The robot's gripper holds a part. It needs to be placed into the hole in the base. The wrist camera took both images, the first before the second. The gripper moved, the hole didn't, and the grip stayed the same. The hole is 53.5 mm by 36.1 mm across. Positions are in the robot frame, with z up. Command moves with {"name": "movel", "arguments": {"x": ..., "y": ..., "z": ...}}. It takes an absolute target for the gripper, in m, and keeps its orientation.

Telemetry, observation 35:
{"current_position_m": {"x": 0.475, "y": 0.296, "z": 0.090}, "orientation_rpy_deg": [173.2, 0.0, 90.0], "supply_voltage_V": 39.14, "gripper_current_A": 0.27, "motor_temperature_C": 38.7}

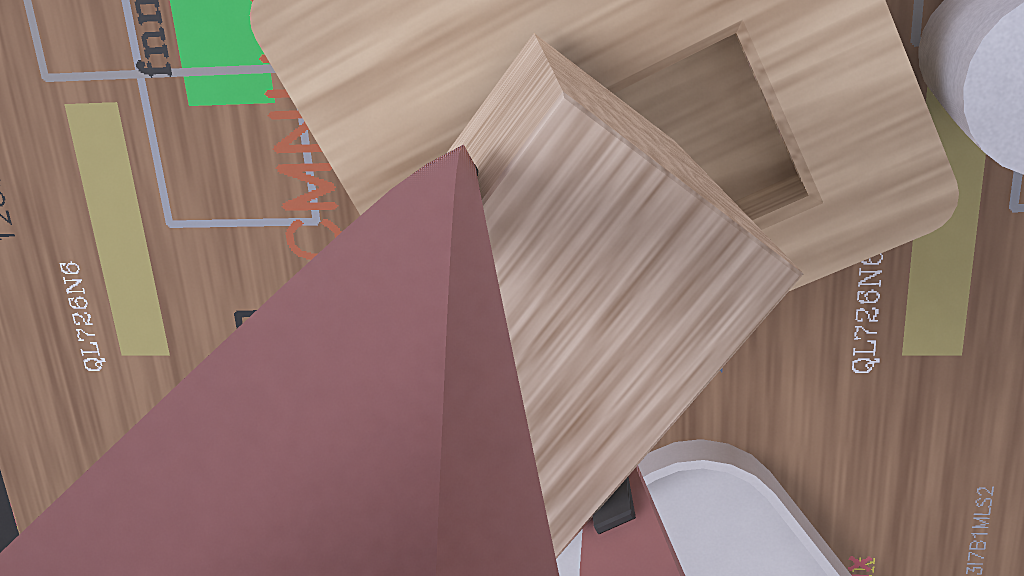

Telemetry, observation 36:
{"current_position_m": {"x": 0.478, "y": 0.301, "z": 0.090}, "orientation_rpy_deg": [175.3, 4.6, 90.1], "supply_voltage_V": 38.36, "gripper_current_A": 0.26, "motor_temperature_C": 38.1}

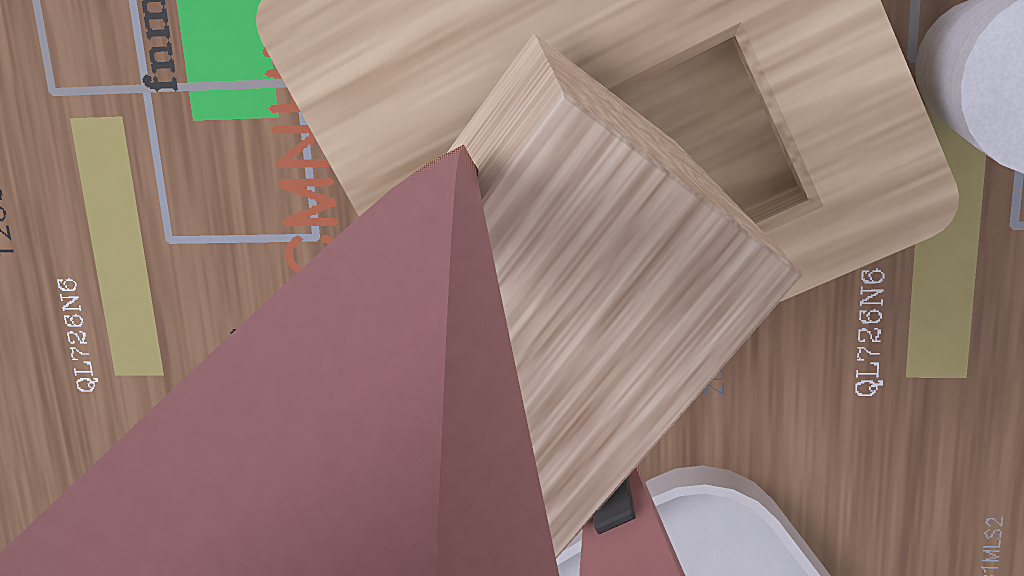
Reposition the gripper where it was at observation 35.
{"name": "movel", "arguments": {"x": 0.475, "y": 0.296, "z": 0.090}}
